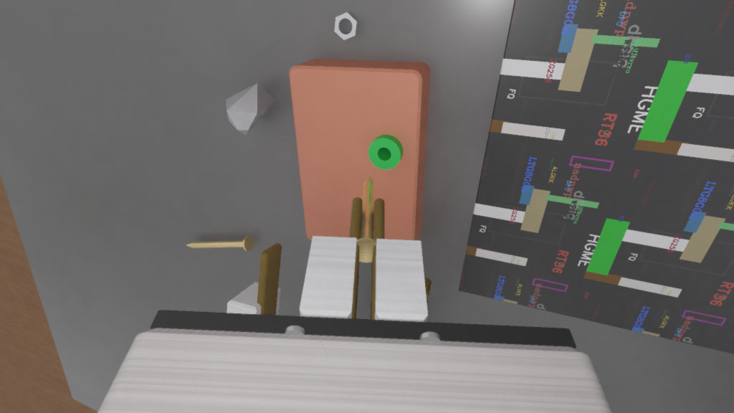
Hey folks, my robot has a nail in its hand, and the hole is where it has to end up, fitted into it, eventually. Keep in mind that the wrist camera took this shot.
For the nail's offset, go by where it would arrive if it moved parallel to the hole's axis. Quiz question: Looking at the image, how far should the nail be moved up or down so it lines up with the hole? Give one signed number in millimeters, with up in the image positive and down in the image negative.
+9 mm
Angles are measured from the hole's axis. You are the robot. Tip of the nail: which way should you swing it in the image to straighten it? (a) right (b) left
a
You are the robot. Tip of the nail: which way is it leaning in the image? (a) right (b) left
b
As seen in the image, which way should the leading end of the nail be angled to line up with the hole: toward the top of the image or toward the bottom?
bottom
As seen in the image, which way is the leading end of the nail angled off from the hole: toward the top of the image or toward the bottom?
top
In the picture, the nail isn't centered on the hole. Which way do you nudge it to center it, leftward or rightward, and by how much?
Rightward, 5 mm
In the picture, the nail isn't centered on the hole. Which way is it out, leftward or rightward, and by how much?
Leftward, 5 mm
